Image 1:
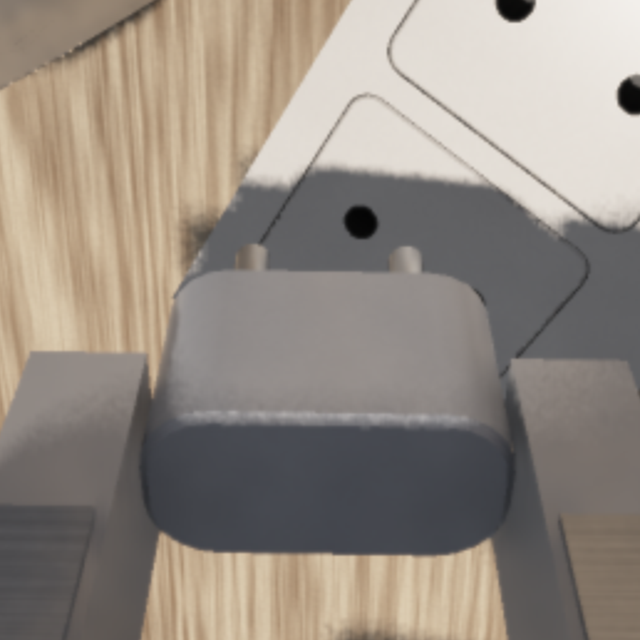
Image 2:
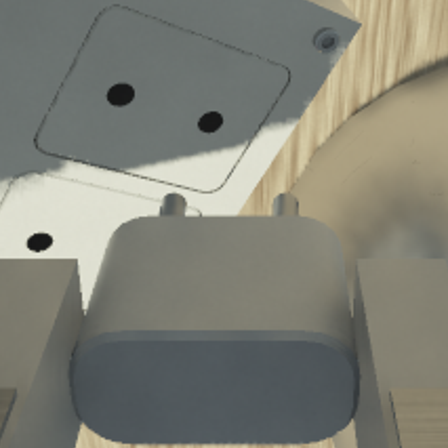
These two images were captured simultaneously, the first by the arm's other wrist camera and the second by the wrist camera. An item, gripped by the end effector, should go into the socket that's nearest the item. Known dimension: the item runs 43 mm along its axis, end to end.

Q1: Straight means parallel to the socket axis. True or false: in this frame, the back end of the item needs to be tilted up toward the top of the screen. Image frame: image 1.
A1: True

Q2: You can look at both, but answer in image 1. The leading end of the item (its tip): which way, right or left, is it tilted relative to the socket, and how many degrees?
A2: Left, 18°

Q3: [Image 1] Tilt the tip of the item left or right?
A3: Right

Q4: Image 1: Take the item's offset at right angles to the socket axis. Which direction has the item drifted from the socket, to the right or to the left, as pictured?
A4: It has drifted to the left.

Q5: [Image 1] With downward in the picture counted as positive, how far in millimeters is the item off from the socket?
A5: -7.1 mm

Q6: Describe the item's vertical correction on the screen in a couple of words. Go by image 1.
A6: Move it down

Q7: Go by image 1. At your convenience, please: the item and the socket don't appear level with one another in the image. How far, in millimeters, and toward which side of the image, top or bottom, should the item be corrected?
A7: Toward the bottom, 7.1 mm

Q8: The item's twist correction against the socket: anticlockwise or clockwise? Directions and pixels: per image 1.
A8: The twist correction is clockwise.
